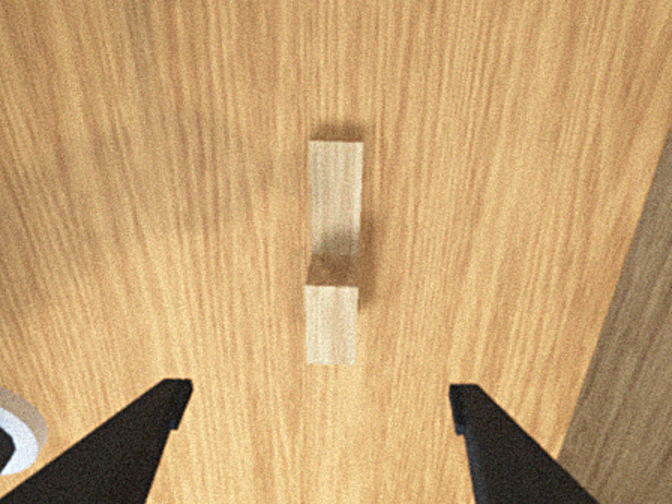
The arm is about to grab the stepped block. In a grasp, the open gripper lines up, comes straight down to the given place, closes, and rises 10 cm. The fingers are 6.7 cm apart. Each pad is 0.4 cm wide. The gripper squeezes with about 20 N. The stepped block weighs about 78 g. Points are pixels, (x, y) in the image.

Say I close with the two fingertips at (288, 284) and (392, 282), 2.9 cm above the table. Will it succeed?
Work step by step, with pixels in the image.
Way in: clear.
The fingers overlap it by 2.4 cm from their tips.
Width at the pads: 3.1 cm
Once gripped, the pads press on it head-on.
Weight: about 78 g
Center of mass: (334, 277), 0.2 cm horizontally from the middle of where it's gripped
The pads can hold that.
Answer: Yes
